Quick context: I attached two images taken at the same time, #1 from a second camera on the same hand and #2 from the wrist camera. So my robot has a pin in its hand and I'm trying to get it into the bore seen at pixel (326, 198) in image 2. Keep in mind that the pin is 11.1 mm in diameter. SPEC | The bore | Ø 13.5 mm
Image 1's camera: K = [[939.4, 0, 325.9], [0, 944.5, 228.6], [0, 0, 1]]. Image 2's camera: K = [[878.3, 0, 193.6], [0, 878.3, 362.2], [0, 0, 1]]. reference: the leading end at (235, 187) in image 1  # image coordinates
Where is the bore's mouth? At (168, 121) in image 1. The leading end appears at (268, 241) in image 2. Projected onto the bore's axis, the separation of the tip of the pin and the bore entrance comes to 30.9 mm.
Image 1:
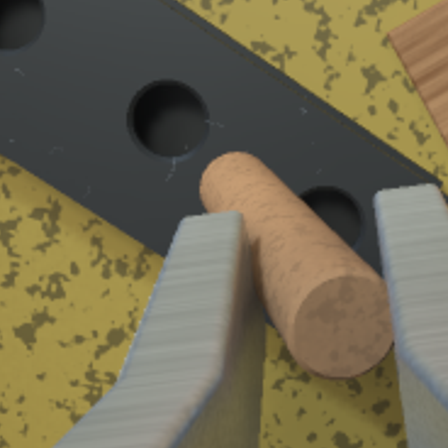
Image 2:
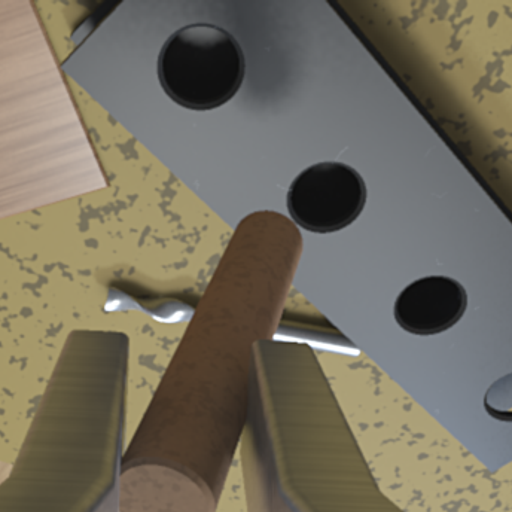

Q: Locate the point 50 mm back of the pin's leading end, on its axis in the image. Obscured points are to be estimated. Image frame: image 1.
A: (317, 291)
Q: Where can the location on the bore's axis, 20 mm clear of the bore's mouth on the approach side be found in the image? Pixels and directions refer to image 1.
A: (147, 138)
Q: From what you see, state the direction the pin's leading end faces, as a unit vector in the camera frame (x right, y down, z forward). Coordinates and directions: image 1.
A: [-0.26, -0.25, 0.93]
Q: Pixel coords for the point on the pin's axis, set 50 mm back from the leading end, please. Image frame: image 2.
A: (187, 438)
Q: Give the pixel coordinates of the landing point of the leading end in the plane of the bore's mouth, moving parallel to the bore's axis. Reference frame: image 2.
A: (256, 155)
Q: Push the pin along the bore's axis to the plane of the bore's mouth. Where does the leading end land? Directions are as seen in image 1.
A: (252, 152)
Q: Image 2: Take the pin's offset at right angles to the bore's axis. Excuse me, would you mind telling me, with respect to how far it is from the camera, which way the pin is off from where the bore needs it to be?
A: Too near the camera
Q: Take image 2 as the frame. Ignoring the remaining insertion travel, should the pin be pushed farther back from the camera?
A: Yes.
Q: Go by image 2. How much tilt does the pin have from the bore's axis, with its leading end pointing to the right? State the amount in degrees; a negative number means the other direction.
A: +13.3
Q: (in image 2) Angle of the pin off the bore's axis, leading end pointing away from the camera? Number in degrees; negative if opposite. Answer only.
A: +7.6
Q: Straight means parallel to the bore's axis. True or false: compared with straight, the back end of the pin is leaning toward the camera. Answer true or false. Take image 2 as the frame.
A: true
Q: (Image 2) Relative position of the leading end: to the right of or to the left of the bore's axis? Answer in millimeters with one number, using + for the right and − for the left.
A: -11.1
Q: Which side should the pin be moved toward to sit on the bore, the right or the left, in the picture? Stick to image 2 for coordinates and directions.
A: right
